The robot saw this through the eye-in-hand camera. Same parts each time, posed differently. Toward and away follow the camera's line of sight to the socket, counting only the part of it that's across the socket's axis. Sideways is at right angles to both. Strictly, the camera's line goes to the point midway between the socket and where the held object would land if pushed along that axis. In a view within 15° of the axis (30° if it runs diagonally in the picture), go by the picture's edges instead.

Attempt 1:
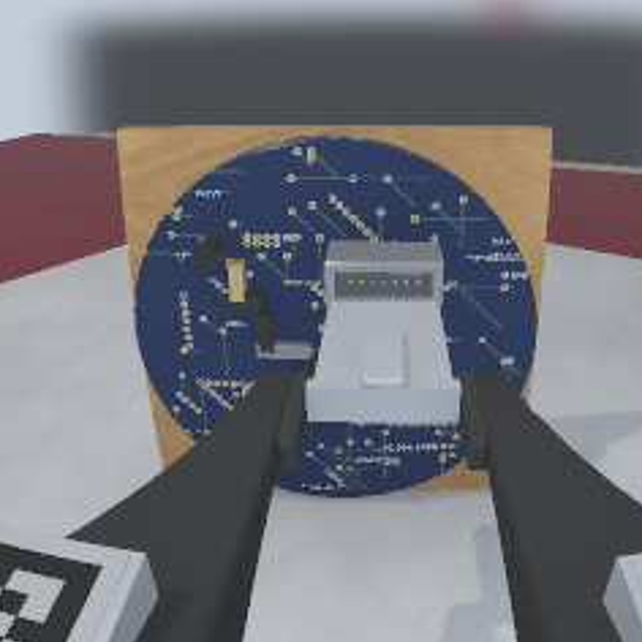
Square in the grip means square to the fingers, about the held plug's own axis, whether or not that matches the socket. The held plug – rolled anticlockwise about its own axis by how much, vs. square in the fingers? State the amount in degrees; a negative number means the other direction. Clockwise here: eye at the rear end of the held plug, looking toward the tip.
0.0

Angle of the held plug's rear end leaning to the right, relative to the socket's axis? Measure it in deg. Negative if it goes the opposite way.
0.0

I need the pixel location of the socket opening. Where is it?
[384, 285]

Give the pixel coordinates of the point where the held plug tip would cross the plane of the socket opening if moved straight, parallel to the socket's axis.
[384, 285]

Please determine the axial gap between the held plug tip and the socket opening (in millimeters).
11.8 mm

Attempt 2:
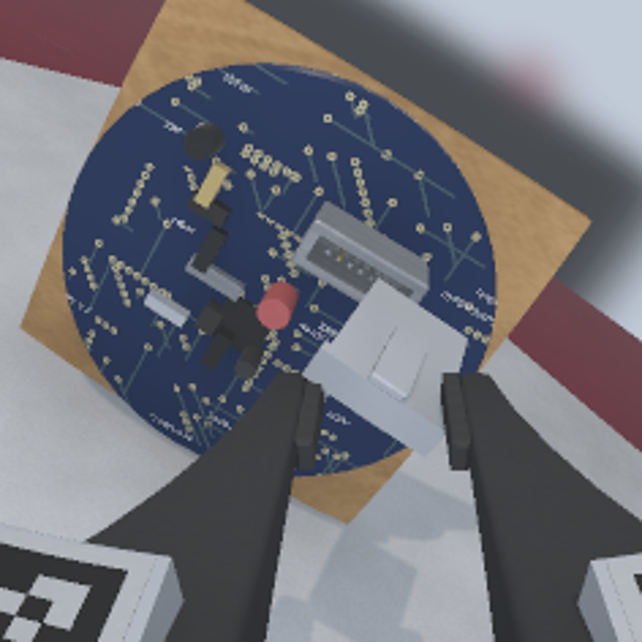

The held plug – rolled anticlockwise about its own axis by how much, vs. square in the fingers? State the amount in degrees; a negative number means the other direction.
-32.0

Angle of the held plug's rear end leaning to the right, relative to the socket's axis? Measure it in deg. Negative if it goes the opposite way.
-11.0

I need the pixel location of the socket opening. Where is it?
[359, 275]

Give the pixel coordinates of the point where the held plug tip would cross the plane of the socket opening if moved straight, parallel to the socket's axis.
[416, 313]

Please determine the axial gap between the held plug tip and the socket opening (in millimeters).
1.7 mm

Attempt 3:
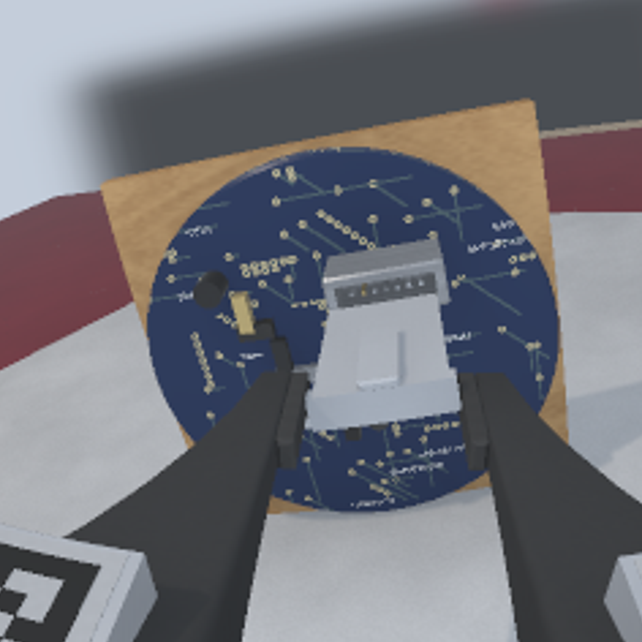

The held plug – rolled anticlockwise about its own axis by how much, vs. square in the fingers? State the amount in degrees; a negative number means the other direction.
10.9

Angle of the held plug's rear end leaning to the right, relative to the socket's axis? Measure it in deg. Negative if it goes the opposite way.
-0.4

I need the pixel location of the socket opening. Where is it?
[386, 292]

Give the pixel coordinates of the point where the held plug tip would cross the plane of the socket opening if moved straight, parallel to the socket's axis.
[385, 293]

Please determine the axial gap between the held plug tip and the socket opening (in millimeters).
8.3 mm

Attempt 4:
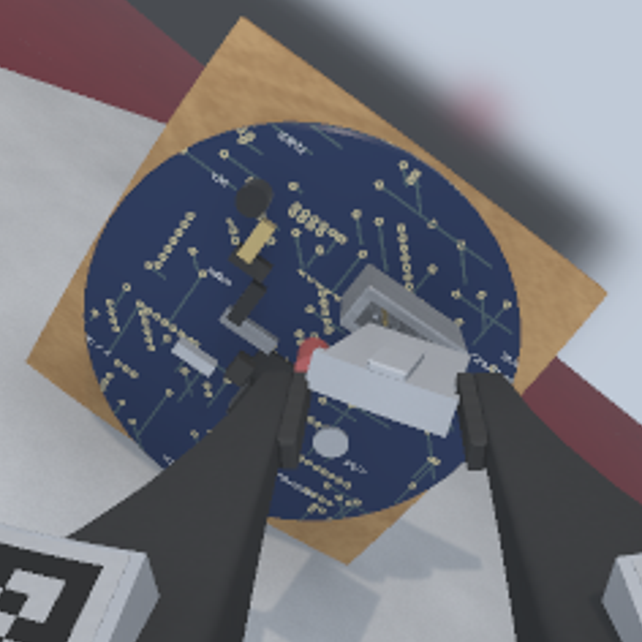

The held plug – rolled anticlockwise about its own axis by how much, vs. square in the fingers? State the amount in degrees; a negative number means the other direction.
-16.4

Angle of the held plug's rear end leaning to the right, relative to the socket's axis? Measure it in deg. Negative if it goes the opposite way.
-11.8

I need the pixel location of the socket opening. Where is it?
[405, 340]

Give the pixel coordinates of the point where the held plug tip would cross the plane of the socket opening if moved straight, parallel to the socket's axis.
[414, 343]

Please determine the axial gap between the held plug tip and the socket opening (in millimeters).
3.0 mm

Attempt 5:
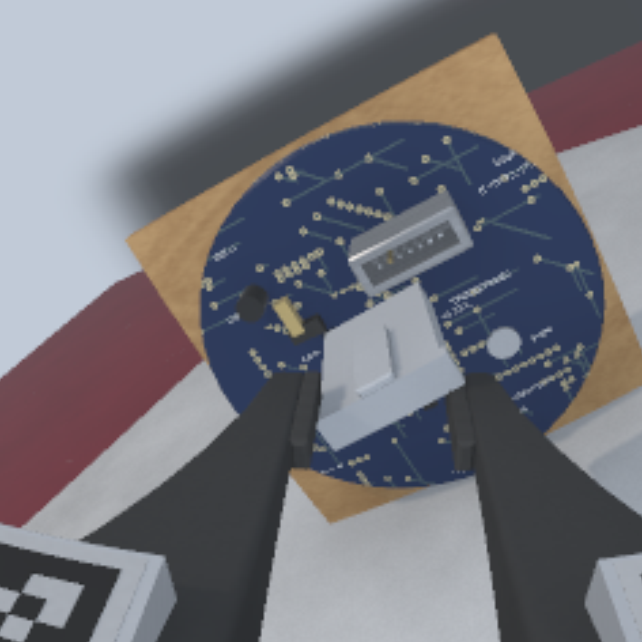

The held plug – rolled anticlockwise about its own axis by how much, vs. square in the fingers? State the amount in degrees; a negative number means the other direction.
30.8

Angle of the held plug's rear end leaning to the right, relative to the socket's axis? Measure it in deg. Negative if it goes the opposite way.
3.6

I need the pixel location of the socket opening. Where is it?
[410, 254]

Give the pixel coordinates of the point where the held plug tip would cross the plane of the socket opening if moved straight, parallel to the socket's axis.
[378, 287]

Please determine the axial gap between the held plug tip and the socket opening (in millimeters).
12.7 mm

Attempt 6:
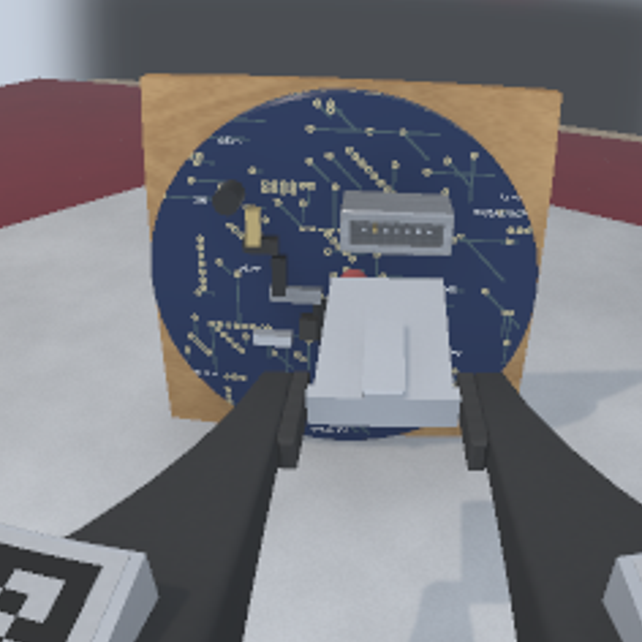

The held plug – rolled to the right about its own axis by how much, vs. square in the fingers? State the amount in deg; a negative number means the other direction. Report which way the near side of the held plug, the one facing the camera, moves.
-0.1

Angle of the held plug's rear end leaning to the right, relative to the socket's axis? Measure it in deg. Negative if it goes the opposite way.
-1.1

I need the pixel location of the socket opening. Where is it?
[396, 234]

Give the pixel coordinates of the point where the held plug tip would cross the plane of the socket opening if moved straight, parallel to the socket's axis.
[387, 237]

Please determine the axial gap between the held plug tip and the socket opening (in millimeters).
20.5 mm

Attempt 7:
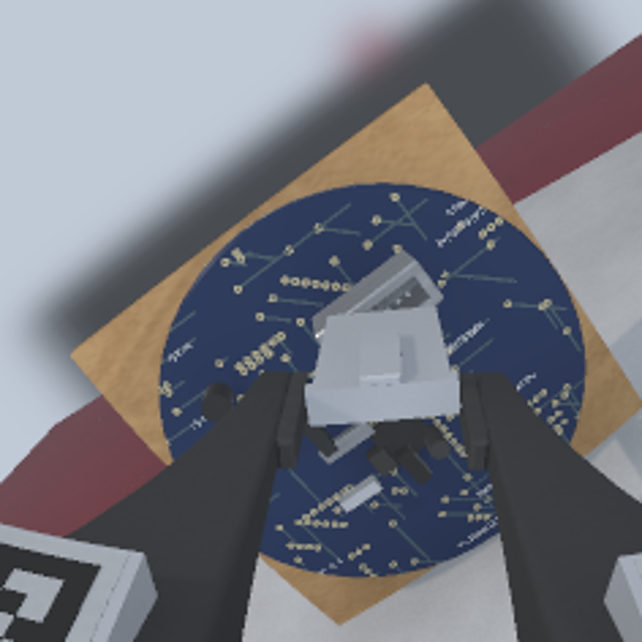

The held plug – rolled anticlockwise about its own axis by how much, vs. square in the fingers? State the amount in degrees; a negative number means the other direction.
5.9

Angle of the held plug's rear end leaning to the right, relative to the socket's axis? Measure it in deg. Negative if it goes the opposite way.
-10.3

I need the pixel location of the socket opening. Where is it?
[380, 318]

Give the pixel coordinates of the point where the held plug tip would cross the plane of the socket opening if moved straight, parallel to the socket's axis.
[380, 318]

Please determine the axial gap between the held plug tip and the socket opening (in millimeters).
3.0 mm
